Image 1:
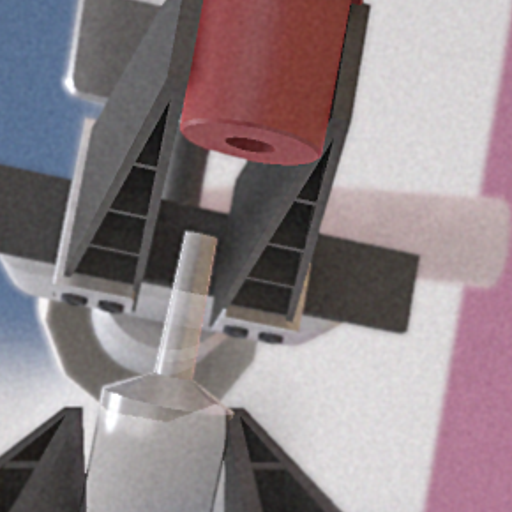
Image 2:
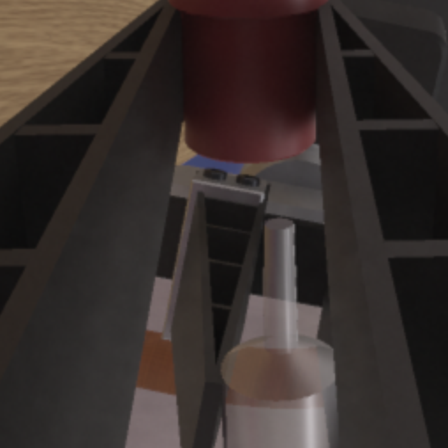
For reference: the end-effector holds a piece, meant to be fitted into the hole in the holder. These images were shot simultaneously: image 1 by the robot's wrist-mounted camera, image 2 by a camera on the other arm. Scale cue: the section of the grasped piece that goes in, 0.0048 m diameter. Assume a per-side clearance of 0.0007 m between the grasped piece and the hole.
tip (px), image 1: [201, 235]
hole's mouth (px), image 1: [250, 145]
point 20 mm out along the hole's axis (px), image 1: [219, 311]
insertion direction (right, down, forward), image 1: [0.18, -0.98, -0.05]
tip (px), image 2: [278, 223]
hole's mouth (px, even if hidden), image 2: [250, 139]
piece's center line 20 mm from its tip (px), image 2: [281, 363]
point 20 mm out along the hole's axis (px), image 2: [251, 278]
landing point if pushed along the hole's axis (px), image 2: [278, 142]
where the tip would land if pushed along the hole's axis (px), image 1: [218, 140]
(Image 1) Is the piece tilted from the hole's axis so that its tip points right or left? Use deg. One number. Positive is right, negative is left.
1.1
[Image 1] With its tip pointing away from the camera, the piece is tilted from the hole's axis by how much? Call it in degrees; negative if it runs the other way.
-3.1
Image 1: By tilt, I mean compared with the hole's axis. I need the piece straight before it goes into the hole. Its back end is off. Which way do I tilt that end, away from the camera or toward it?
Toward the camera.
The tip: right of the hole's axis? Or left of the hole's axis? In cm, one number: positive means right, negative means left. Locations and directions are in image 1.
-0.38
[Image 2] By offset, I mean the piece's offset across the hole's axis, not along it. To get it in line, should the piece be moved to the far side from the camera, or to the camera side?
To the far side from the camera, 1.3 mm.
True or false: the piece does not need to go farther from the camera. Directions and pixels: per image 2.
False
